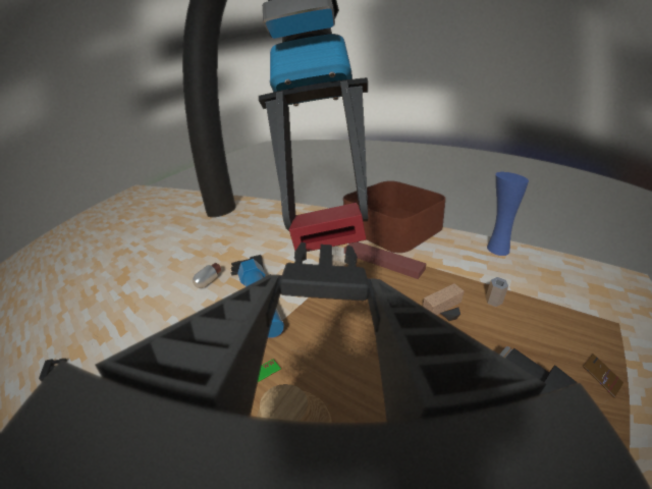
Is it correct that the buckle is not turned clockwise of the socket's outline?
No

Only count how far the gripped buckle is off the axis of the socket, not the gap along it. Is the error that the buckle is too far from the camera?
Yes
